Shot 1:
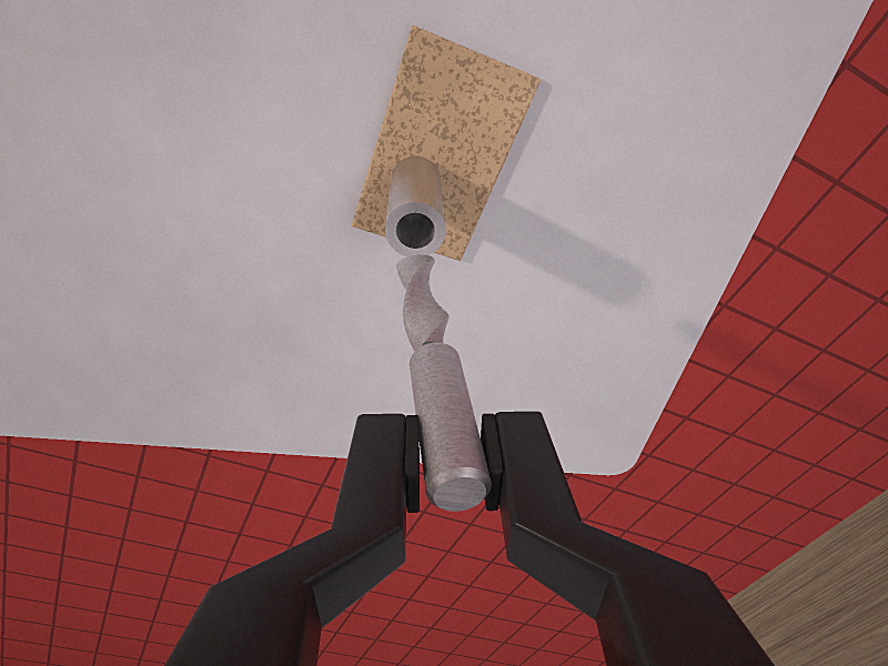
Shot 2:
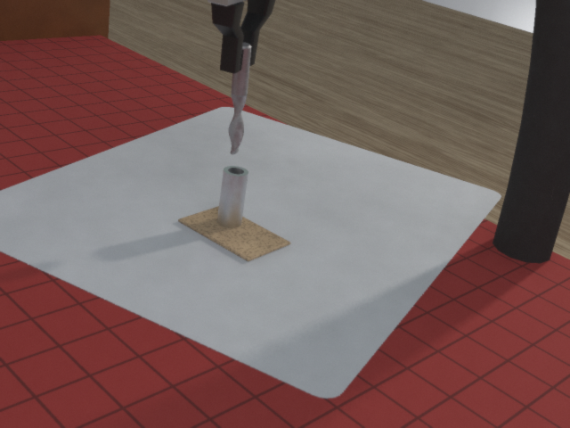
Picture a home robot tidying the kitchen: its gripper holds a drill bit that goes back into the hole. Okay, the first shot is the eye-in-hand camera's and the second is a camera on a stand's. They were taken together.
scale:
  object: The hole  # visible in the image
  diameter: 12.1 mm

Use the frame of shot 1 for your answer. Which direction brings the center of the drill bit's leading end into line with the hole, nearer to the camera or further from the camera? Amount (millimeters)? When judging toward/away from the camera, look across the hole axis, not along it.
nearer, 3.2 mm
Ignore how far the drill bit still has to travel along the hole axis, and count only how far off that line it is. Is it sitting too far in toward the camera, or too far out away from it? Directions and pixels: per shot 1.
Too far out away from it
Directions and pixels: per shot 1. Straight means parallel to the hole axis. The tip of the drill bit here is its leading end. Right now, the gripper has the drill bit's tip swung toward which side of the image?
Left
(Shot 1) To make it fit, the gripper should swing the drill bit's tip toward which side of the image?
Right
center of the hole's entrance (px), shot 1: [415, 231]
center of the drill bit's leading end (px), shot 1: [415, 262]
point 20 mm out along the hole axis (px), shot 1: [415, 261]
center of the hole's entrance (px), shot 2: [236, 170]
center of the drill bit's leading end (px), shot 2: [234, 151]
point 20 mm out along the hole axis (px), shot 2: [239, 145]
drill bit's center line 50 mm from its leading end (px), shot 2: [239, 87]
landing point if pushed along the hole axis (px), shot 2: [232, 169]
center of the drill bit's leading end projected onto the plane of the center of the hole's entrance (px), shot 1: [415, 240]
